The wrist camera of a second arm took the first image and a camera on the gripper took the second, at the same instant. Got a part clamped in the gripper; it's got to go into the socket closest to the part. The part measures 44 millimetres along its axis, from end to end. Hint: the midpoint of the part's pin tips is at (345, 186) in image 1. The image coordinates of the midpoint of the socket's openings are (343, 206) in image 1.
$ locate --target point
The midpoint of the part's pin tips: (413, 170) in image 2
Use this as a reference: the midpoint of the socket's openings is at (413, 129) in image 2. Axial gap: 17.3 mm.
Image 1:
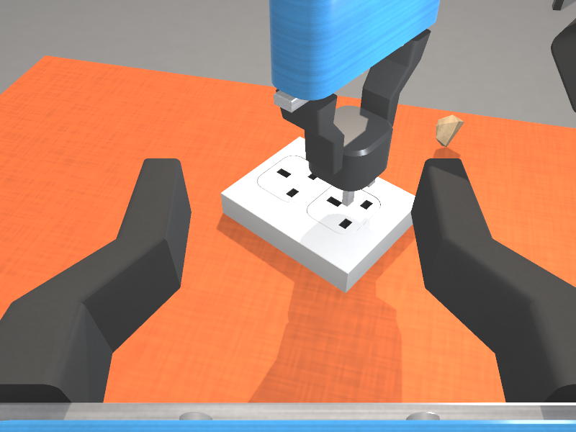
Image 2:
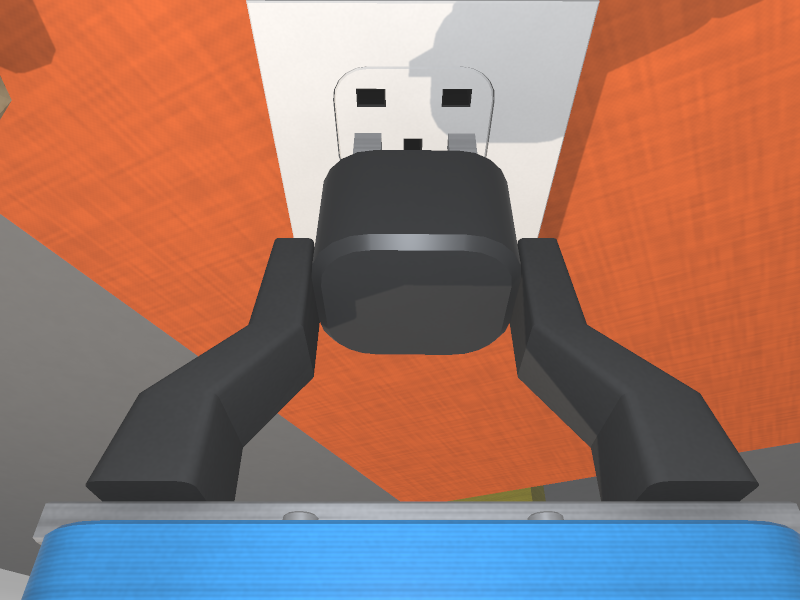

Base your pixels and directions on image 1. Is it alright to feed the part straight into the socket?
Yes. It's lined up and straight, so guide it straight in.
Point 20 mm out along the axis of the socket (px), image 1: (346, 183)
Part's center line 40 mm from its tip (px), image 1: (351, 132)
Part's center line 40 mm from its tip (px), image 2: (415, 294)
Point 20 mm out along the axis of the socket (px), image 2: (414, 177)
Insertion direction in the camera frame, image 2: [0.00, -0.78, 0.62]
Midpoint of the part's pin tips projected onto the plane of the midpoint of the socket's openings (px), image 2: (413, 129)
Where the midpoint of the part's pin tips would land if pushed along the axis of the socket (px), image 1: (343, 206)
